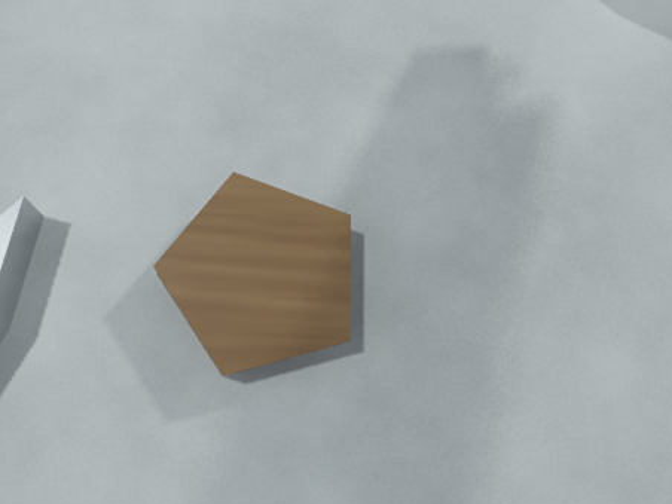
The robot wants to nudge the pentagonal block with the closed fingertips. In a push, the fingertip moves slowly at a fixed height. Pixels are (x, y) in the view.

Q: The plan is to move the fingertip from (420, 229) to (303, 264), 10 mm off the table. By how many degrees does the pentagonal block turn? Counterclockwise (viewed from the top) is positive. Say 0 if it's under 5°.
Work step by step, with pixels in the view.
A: In the view, it goes mostly left.
The center of mass is at (259, 276).
The push's line passes through the center of mass.
Pushing left, through the center of mass, slides it with almost no turn.
Answer: 0
